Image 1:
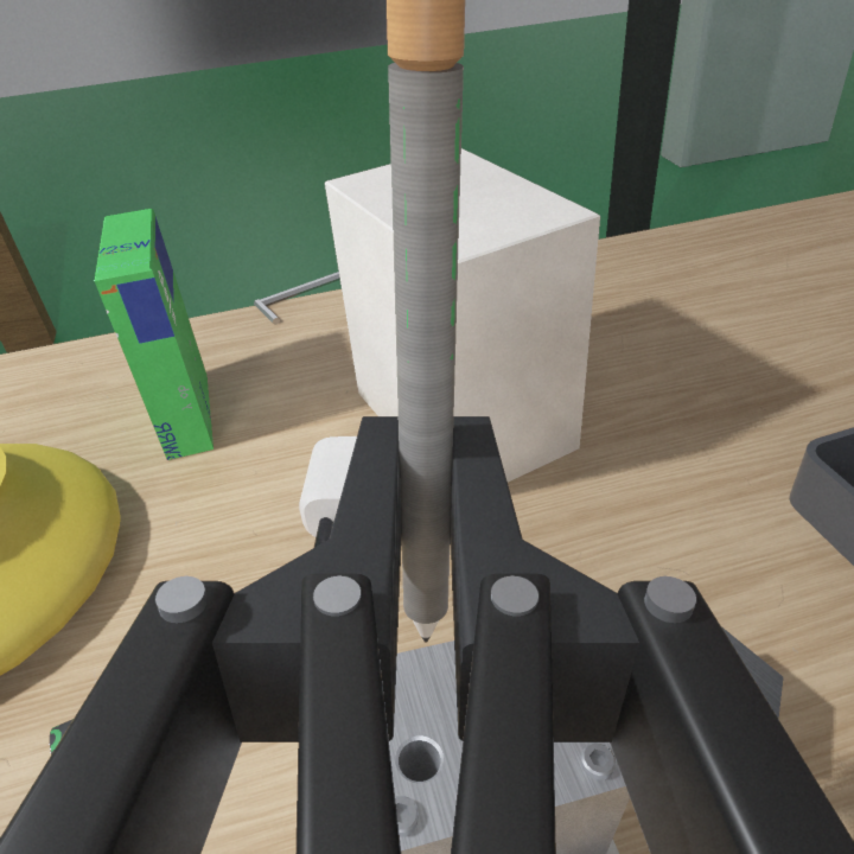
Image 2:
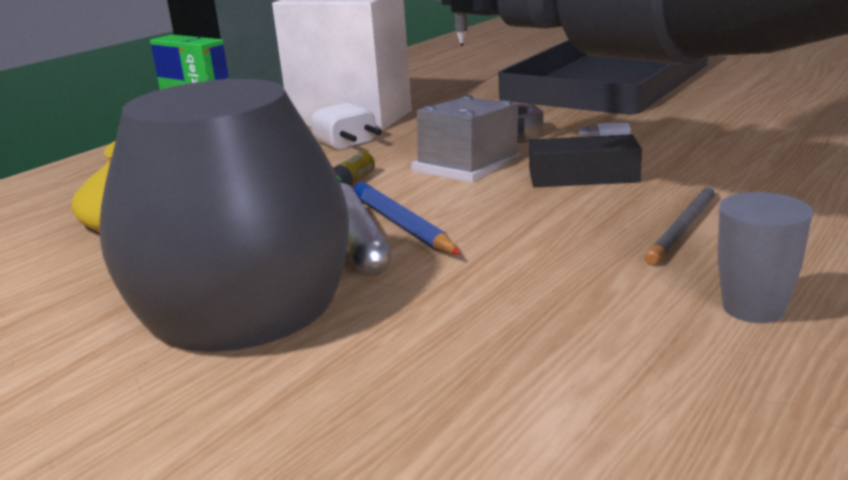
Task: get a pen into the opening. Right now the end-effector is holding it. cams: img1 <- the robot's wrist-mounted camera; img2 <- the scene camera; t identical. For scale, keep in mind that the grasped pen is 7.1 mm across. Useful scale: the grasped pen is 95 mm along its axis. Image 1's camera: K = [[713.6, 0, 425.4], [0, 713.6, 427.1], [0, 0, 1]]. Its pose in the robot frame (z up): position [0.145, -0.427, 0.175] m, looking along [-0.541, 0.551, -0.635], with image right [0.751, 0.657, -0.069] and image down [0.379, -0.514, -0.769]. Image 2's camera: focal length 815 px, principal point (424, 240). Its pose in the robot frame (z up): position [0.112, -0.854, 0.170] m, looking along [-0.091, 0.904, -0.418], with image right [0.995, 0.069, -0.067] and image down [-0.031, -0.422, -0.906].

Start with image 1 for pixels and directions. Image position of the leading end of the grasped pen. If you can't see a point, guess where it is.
(425, 640)
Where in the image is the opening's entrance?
(419, 759)
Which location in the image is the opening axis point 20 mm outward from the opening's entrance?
(421, 703)
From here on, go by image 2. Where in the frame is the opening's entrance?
(461, 111)
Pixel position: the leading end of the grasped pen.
(462, 46)
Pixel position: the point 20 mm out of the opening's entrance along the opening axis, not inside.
(461, 77)
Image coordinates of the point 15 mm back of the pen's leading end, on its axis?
(461, 19)
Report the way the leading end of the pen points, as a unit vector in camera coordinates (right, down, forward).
[0.05, 0.94, 0.34]
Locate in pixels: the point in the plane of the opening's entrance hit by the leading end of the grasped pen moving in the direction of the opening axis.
(461, 111)
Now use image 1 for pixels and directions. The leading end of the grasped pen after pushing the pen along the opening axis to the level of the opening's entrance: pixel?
(422, 755)
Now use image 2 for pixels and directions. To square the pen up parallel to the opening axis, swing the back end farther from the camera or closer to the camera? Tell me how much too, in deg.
Closer, 1°
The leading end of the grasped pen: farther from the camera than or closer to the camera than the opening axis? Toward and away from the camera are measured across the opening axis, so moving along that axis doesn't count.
Farther
